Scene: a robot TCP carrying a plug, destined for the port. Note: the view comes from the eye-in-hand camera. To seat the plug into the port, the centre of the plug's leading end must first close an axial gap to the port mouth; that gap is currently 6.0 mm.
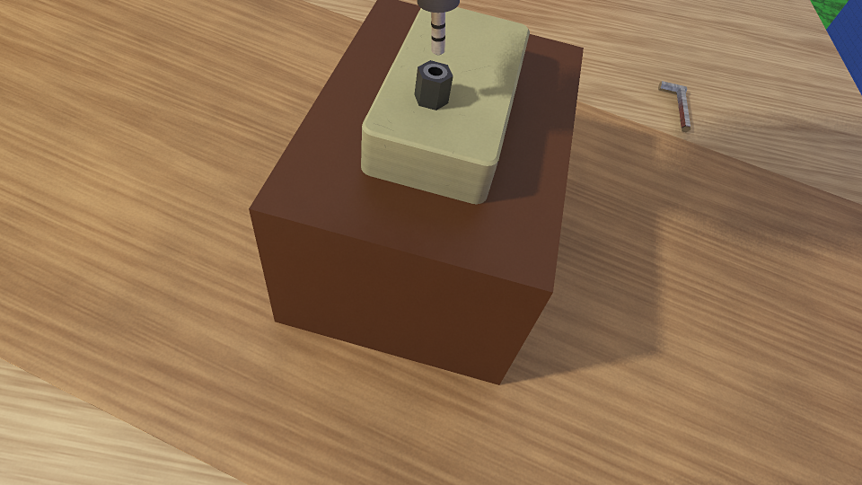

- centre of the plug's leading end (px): [438, 52]
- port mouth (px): [435, 71]
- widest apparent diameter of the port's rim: 15 px
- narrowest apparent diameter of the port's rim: 9 px
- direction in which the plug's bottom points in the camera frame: [0.00, 0.60, 0.80]
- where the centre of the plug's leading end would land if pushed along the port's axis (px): [435, 71]
